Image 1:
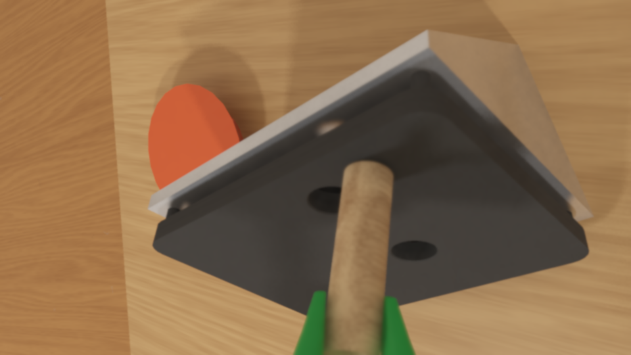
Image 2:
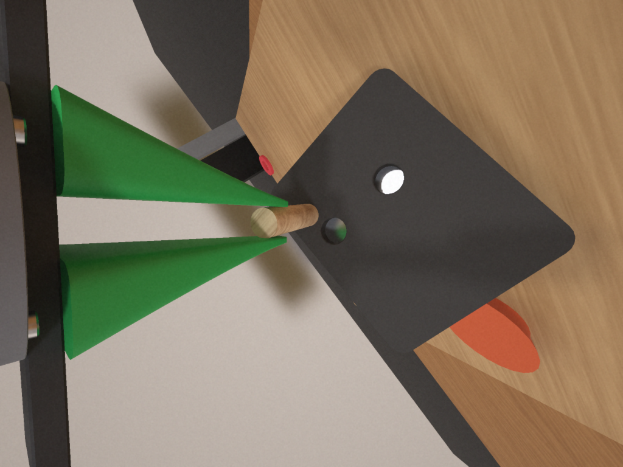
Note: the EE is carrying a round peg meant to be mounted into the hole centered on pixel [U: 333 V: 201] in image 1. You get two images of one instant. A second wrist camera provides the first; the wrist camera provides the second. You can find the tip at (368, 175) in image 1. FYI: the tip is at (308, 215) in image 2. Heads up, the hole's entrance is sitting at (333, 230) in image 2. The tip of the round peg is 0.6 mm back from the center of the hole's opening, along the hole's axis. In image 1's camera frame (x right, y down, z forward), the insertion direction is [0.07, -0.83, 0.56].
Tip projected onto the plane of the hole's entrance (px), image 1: (368, 173)
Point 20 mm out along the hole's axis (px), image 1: (330, 265)

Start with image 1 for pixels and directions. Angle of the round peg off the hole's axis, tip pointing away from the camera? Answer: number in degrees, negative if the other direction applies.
-1
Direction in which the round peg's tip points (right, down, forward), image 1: [0.14, -0.83, 0.54]
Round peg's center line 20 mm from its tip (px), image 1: (361, 243)
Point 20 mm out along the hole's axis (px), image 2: (320, 233)

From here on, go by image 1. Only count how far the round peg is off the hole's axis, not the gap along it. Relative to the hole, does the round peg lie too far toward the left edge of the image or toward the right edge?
It lies too far toward the right edge.
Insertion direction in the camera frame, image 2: [0.40, -0.07, 0.91]
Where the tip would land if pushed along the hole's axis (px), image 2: (308, 215)

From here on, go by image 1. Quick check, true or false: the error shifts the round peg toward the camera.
True
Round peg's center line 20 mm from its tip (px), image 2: (293, 217)

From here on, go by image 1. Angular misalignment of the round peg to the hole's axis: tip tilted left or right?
Right

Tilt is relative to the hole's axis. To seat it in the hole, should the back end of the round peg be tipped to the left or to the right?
right

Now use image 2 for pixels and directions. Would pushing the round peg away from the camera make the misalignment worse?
Yes
